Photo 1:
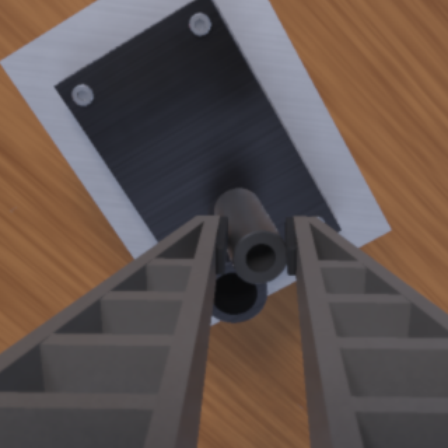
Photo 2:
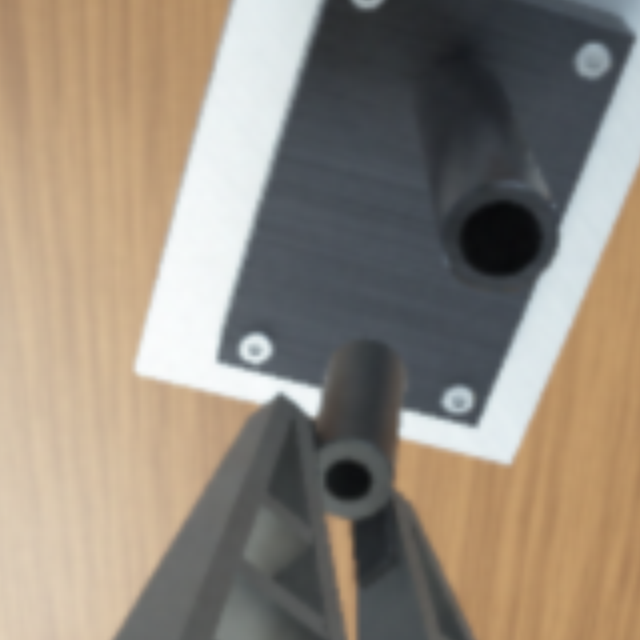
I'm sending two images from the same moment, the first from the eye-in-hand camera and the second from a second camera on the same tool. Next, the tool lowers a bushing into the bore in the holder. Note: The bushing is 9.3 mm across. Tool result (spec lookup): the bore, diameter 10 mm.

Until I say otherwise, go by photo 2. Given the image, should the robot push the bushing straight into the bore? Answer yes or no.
No. Swing the bushing's back end 5° right and 6° farther from the camera, pivoting on its leading end. Shift the bushing 18 mm right and 11 mm closer to the camera. Then push it straight in.

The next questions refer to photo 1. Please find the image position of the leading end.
(238, 211)

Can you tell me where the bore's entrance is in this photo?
(234, 293)

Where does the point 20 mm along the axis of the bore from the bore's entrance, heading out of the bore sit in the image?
(234, 338)

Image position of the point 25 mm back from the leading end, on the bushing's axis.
(260, 257)

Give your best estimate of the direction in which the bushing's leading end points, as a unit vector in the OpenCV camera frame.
[-0.17, -0.34, 0.92]

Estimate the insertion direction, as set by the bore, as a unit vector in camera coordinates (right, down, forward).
[-0.03, -0.37, 0.93]

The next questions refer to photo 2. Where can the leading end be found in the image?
(366, 375)

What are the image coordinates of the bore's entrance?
(500, 239)

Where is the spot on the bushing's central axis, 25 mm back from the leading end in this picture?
(348, 480)

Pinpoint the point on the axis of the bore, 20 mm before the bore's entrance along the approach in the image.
(524, 317)

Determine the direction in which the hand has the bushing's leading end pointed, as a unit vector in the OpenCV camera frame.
[0.07, -0.50, 0.86]

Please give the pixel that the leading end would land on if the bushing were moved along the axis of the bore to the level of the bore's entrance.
(363, 343)

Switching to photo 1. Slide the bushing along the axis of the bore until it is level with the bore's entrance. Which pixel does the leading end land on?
(237, 199)

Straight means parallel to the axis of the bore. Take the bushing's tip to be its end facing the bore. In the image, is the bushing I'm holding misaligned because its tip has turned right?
No

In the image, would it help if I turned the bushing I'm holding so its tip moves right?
Yes
